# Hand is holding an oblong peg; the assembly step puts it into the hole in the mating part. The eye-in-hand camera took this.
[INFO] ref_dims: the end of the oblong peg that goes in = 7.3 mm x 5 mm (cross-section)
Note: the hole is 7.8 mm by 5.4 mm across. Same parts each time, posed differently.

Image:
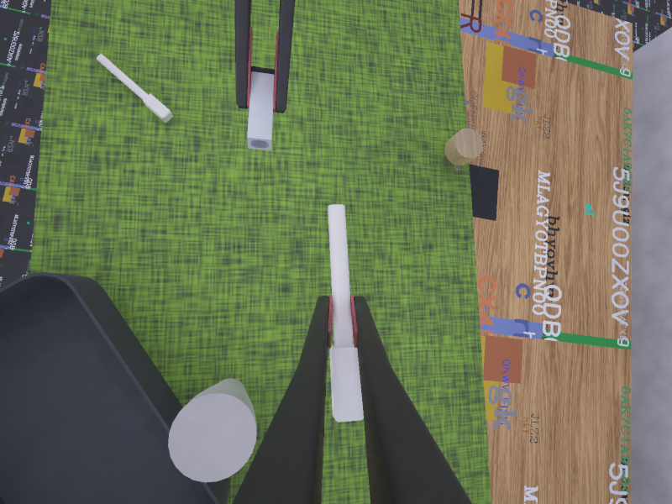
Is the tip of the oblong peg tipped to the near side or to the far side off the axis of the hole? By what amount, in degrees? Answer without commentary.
0.0°
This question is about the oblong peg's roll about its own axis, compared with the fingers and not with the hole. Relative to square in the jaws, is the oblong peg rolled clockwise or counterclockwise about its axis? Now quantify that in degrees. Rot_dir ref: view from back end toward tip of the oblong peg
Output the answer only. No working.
5.9° clockwise
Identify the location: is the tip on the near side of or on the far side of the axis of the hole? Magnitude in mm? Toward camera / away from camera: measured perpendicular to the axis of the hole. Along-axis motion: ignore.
3.6 mm to the far side
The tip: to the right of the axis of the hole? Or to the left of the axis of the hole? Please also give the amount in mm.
33.3 mm right
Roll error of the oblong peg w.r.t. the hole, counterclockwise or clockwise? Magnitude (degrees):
5.6° counterclockwise
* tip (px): x=336, y=206

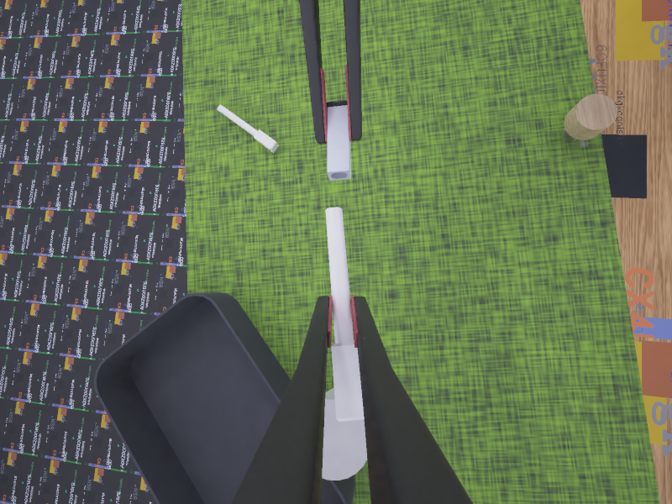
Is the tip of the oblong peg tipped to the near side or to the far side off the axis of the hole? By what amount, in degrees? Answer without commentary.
5.4° to the far side
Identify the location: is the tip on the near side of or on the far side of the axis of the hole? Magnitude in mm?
1.0 mm to the near side
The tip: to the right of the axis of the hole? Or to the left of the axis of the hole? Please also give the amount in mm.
2.5 mm left
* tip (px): x=333, y=210

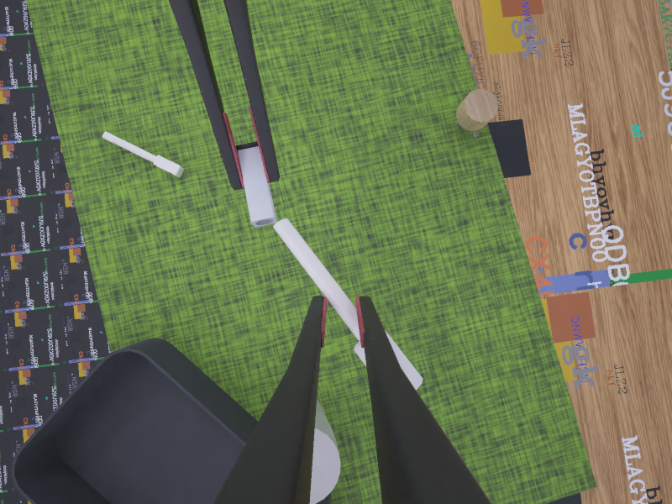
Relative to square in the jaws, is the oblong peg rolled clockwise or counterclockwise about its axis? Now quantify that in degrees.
31.3° clockwise
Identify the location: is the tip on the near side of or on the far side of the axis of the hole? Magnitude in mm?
8.0 mm to the near side
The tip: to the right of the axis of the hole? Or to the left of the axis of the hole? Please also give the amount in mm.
6.5 mm right
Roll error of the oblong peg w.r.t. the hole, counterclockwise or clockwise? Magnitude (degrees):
30.4° clockwise
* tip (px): x=280, y=223

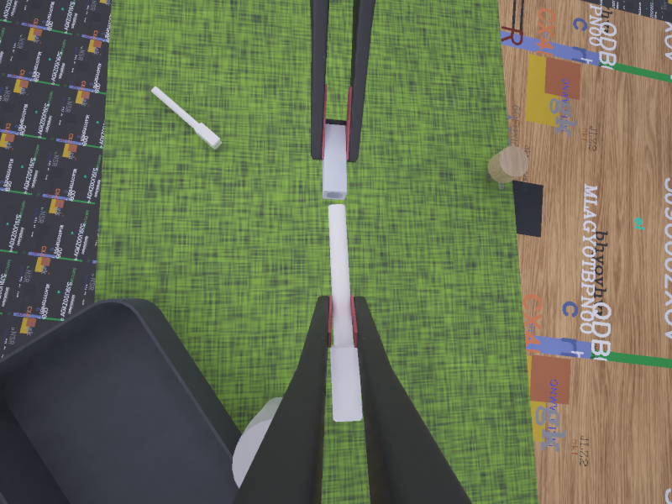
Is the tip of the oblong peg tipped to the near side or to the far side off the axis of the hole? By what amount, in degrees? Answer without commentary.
0.4° to the near side
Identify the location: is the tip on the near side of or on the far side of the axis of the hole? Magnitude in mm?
4.8 mm to the near side
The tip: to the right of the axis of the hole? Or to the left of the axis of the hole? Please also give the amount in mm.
0.9 mm right
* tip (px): x=336, y=206

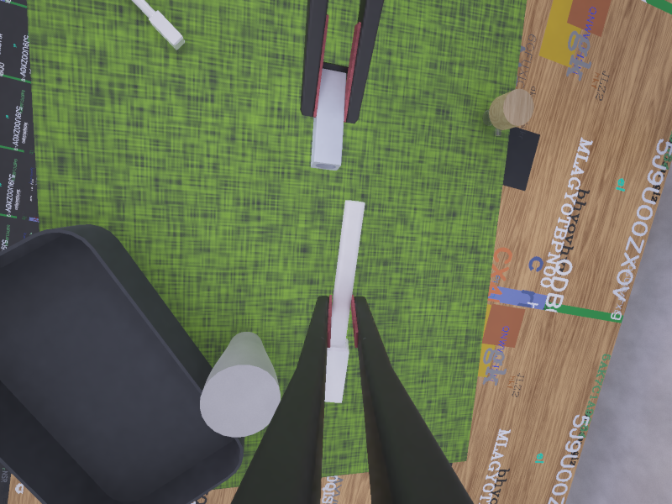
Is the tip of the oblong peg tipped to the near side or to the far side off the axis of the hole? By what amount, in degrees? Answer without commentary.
18.3° to the near side
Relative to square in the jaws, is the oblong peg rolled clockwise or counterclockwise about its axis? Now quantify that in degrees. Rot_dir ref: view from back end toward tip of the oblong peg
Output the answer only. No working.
1.1° clockwise
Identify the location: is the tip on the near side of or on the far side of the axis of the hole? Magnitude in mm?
3.1 mm to the near side
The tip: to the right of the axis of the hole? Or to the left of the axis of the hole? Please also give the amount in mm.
11.7 mm right
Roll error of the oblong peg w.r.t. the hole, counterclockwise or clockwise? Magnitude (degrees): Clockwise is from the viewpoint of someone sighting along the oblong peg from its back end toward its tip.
11.2° counterclockwise
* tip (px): x=355, y=201

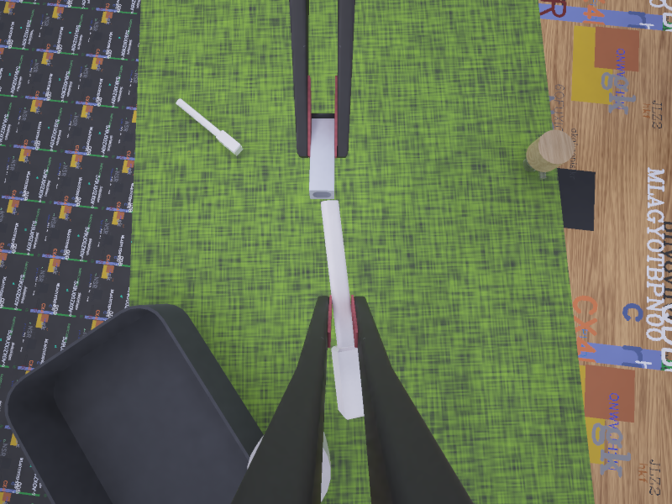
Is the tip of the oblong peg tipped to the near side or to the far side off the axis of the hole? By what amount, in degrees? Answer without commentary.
11.6° to the near side
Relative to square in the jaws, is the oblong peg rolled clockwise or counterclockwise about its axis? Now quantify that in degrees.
14.5° clockwise
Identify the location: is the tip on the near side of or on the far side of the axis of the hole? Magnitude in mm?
1.7 mm to the near side
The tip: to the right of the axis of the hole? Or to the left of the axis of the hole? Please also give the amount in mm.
3.1 mm right
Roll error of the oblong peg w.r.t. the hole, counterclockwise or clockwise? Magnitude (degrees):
13.8° clockwise
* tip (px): x=329, y=201

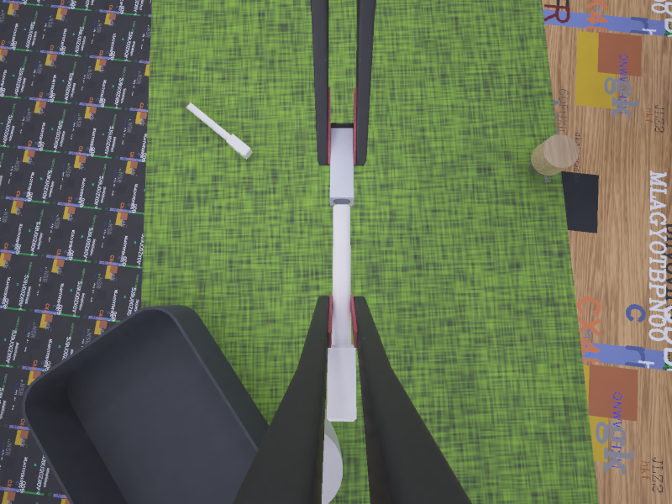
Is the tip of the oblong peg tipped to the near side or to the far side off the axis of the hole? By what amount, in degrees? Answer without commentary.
0.0°
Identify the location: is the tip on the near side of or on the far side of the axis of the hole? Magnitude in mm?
0.0 mm
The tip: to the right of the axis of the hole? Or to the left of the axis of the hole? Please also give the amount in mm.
0.0 mm
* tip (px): x=341, y=207

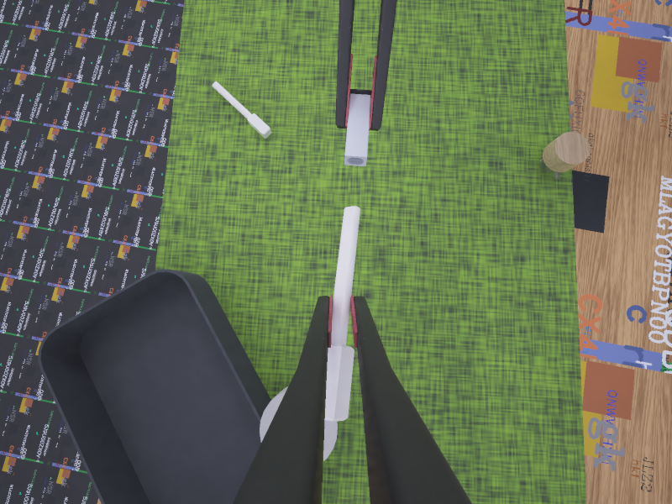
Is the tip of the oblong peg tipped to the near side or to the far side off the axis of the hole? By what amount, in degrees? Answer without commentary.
2.2° to the far side
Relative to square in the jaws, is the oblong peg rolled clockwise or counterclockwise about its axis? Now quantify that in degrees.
28.8° counterclockwise
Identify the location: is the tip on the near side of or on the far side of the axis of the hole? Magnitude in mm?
2.2 mm to the near side
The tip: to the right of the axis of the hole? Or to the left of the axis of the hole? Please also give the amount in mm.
0.1 mm right
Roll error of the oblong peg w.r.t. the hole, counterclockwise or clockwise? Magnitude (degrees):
29.0° counterclockwise
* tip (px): x=352, y=209
